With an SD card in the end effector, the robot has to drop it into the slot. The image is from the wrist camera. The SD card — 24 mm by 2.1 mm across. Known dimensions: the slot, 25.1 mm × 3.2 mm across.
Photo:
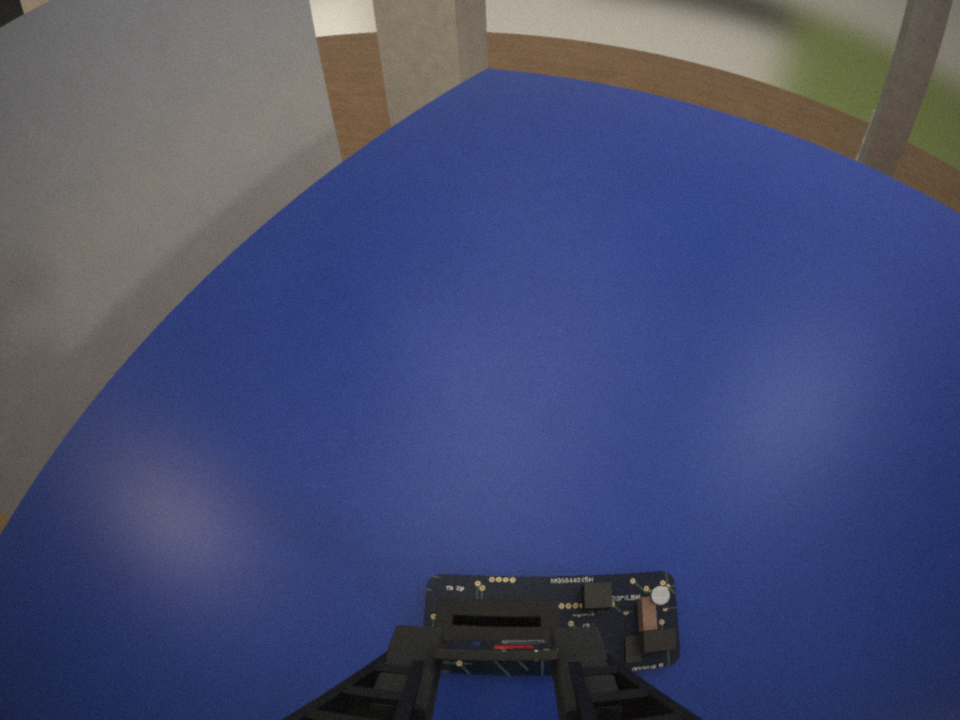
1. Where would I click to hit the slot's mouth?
(496, 621)

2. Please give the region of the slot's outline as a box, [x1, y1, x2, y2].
[452, 614, 540, 627]

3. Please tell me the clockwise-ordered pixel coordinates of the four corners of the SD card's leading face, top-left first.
(450, 639), (543, 639), (543, 647), (450, 646)

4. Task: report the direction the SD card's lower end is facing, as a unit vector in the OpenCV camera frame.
[0.02, 0.51, 0.86]

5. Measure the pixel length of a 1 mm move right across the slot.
3.5

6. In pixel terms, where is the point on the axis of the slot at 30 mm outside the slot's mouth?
(494, 606)

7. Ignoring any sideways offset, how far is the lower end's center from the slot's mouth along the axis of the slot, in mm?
Unclear from nearly end-on: about 0 to 13 mm. A look from the side would help.

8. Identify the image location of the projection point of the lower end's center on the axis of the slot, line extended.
(495, 616)

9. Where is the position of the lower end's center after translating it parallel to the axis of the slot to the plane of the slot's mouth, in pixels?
(497, 646)

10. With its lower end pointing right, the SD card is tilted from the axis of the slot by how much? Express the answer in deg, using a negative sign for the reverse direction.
-1

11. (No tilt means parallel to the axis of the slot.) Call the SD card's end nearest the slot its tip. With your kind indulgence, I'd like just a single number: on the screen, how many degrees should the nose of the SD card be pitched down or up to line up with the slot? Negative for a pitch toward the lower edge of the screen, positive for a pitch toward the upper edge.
-8°

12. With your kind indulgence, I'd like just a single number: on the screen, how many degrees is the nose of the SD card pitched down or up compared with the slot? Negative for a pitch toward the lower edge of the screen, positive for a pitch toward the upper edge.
+8°

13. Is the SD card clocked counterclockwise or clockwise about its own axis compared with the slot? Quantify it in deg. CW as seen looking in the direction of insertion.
counterclockwise, 1 degree

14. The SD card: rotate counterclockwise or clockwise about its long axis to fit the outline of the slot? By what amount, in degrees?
clockwise, 1 degree

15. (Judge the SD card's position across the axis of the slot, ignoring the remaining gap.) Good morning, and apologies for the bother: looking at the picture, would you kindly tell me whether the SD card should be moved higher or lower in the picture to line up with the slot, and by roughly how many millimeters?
Higher, by 7 mm

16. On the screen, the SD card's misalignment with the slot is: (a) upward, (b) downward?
(b) downward
